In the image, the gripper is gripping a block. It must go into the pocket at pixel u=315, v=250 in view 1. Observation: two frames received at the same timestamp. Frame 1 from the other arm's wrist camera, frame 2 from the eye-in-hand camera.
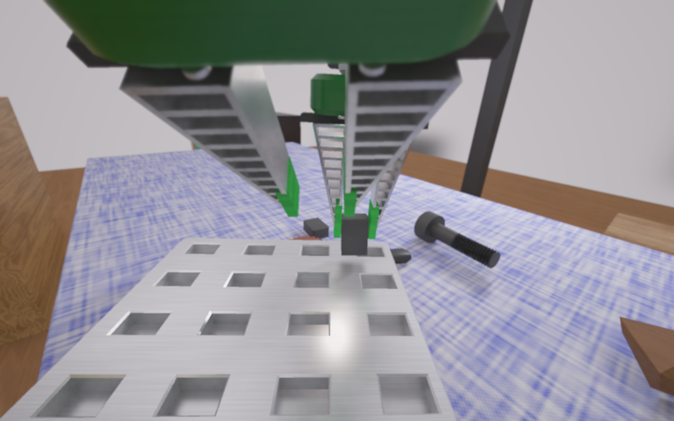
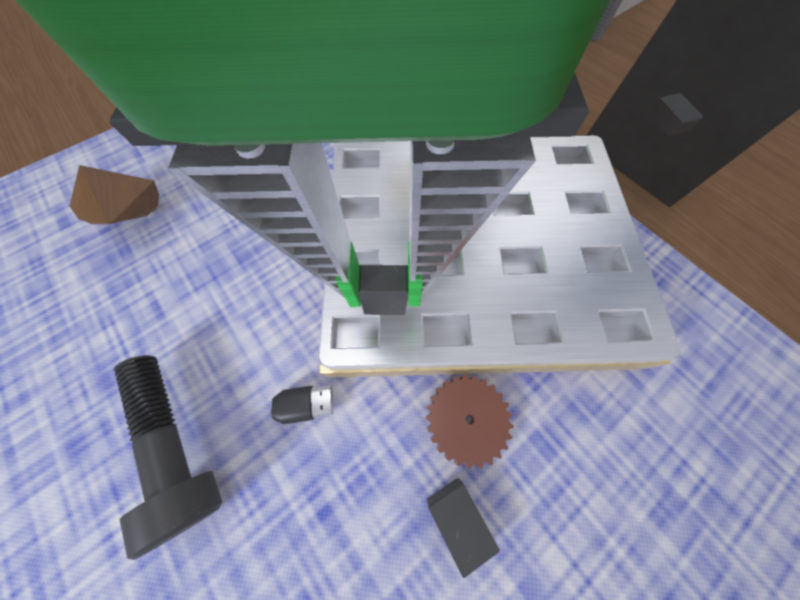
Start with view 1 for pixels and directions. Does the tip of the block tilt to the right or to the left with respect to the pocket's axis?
Right
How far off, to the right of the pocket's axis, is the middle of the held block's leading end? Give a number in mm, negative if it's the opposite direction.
+35.0
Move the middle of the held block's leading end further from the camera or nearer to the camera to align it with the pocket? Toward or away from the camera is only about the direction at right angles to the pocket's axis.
Further
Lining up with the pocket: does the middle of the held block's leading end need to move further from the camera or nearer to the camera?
Further
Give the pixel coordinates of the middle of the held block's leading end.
[353, 251]
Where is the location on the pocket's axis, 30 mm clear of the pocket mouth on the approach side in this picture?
[315, 221]
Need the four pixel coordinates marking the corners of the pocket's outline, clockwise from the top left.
[302, 245], [328, 245], [328, 255], [300, 255]
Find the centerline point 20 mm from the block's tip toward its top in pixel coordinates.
[354, 231]
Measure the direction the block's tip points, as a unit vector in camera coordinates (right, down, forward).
[0.00, 0.93, 0.37]
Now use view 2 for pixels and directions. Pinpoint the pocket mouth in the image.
[446, 329]
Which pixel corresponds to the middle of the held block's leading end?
[384, 303]
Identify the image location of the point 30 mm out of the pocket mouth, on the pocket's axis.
[455, 312]
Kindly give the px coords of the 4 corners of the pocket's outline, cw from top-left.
[423, 315], [467, 314], [470, 344], [424, 345]
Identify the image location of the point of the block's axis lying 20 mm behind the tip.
[384, 289]
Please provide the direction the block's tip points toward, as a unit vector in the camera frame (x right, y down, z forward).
[-0.04, 0.34, 0.94]
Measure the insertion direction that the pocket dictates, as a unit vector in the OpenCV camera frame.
[0.00, 0.36, 0.93]
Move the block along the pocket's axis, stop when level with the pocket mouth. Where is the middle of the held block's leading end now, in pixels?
[385, 307]
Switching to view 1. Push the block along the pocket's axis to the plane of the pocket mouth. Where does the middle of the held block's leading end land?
[353, 259]
